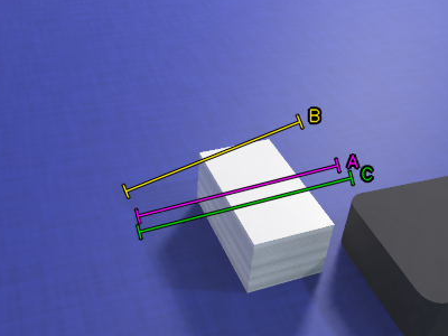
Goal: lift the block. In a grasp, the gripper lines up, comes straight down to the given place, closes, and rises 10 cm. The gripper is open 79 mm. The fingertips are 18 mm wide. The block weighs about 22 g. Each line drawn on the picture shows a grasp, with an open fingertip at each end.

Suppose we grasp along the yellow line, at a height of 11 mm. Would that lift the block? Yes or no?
No
